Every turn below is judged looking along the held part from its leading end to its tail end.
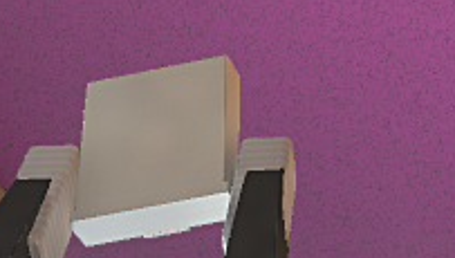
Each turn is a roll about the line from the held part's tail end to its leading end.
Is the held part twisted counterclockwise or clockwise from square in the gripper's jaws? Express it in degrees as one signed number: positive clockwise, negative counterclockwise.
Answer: 12
